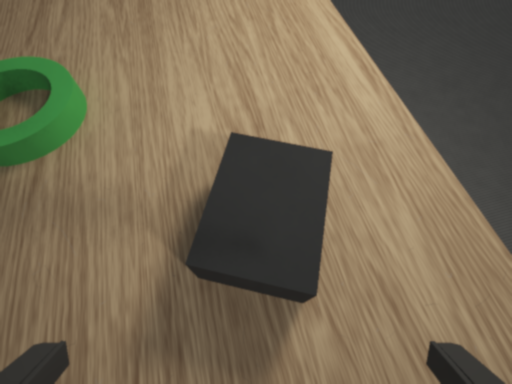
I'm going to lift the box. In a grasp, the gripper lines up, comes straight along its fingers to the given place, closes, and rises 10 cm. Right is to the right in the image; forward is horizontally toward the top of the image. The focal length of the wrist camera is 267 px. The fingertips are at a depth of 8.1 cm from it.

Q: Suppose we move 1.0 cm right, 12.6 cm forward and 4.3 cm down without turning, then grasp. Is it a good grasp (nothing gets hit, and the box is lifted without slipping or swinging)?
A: No.

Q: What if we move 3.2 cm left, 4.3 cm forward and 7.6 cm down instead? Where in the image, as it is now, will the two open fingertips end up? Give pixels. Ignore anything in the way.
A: (111, 264) and (286, 265)

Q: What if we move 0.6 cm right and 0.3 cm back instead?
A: (86, 364) and (450, 364)

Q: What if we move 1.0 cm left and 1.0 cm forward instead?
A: (47, 316) and (388, 317)
